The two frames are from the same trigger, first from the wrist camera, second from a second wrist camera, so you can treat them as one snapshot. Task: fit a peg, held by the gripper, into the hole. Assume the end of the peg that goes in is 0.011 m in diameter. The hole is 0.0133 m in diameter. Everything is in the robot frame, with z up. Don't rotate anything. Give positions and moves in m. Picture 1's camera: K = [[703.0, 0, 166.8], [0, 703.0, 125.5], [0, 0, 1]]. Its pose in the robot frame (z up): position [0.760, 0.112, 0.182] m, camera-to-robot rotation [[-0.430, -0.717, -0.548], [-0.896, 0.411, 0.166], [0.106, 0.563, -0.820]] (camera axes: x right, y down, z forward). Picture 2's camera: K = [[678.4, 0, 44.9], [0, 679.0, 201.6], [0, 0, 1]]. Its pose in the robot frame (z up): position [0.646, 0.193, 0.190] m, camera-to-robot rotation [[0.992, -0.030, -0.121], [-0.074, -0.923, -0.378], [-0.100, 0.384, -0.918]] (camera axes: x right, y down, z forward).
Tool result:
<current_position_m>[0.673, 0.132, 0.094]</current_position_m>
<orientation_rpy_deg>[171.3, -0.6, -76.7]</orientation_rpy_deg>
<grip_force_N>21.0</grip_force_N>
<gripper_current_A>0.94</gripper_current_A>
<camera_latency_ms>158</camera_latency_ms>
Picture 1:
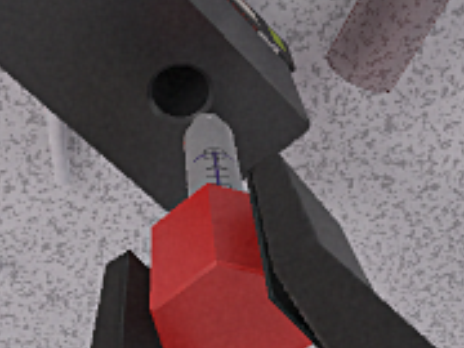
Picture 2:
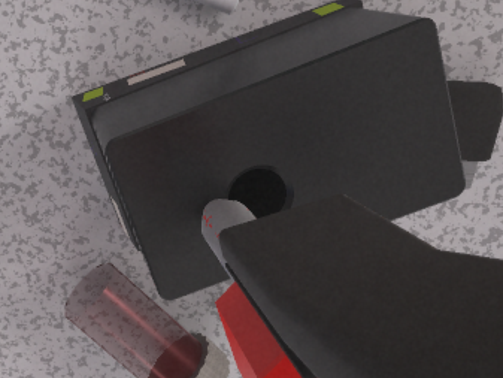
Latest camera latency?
158 ms
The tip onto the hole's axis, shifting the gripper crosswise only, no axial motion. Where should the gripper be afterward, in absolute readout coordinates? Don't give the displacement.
[0.682, 0.134, 0.093]
